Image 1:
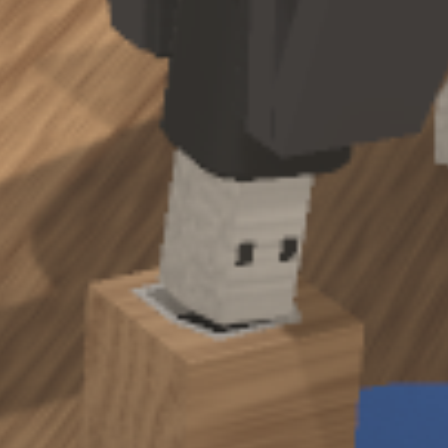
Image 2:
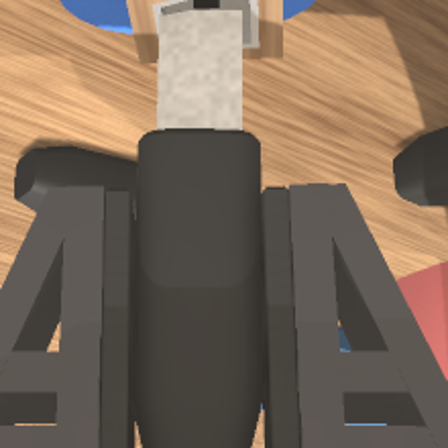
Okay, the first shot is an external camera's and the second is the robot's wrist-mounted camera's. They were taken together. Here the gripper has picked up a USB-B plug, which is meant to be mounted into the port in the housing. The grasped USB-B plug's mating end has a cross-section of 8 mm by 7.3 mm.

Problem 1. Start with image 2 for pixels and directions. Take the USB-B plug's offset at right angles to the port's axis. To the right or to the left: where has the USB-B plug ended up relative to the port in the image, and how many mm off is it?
To the left, 1 mm
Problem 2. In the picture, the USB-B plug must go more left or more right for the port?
More right
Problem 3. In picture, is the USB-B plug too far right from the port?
No
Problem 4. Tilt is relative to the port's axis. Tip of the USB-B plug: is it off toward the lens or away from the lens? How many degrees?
Toward the lens, 4°
